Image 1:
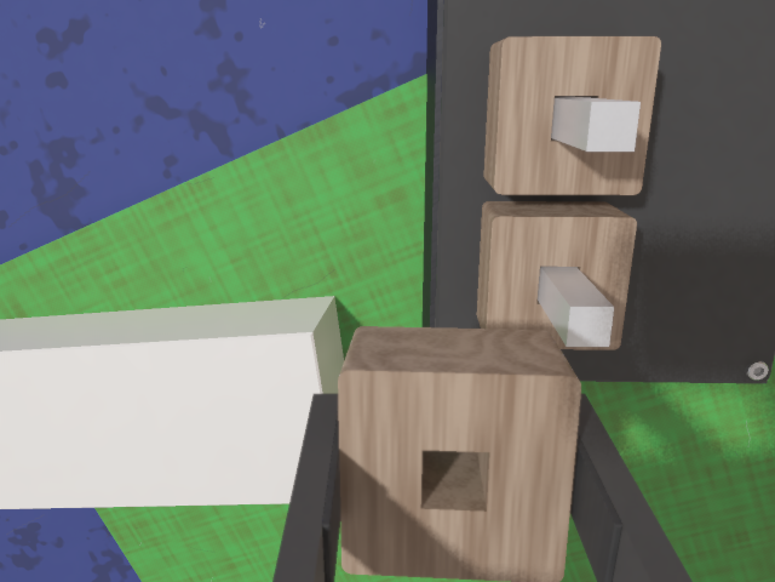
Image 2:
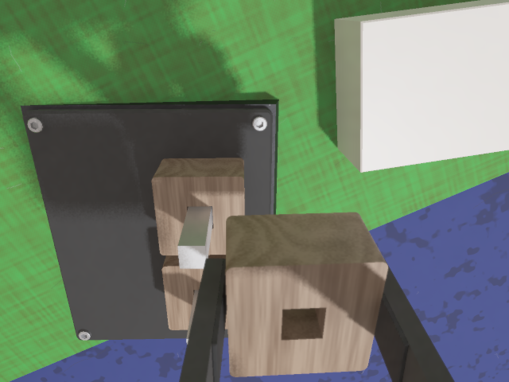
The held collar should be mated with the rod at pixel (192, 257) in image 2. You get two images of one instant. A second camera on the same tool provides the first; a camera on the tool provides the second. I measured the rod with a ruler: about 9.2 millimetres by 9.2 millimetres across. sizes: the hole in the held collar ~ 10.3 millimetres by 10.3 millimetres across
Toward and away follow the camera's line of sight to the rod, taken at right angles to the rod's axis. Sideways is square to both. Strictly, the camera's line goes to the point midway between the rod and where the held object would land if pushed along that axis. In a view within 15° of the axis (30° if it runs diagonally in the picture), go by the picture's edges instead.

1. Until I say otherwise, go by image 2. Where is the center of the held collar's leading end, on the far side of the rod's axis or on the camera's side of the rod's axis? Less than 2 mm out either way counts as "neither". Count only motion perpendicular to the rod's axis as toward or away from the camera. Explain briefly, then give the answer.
Image 2: leading end at [290, 266], rod at [192, 257]
Image 1: leading end at [449, 418], rod at [589, 327]
Let g be the gap along the axis, d the offset away from image 2's camera, and s the offset to the right in image 2
s ≈ 30.6 mm
In image 2 it looks -2.3 mm out along the axis: 0.57 g + 0.81 d - 0.16 s = -2.3
In image 1 it looks -0.6 mm out along the axis: 0.46 g - 0.67 d - 0.59 s = -0.6
Solving: g = 21.0 mm, d = -11.6 mm
So: Camera's side
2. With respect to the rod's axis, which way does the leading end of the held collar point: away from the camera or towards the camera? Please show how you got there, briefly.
If it were straight, the held collar would be seen about 36° from end-on
It's seen about 40° from end-on
Its tail end leans 40 - 36 = 4° away from the camera, so its leading end points towards the camera
So: Towards
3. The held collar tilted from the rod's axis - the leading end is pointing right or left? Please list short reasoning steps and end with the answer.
Leading end at [290, 266]
20 mm back along its center line: [302, 320]
If it were straight, that would be at [299, 316]
The difference has a component of 3.1 px right
At about 4.14 px/mm, that's 3.1 / 4.14 = 0.7 mm
Its tail end leans asin(0.7 / 20) = 2° that way, so its leading end points left
So: Left
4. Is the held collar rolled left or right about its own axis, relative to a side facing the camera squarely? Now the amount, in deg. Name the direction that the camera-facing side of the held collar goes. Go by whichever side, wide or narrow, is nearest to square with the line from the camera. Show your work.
Across its leading end, its midline runs from [227, 269] to [352, 264]
Square to the camera, that would run from [229, 279] to [352, 254]
So it's rolled about 12° right
So: 12° right
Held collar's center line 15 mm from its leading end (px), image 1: [453, 459]
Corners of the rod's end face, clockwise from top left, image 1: [570, 306], [614, 307], [609, 347], [566, 346]
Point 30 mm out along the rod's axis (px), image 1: [641, 395]
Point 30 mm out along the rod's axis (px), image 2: [179, 320]
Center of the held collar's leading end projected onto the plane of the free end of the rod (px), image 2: [284, 229]
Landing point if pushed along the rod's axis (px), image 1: [443, 369]
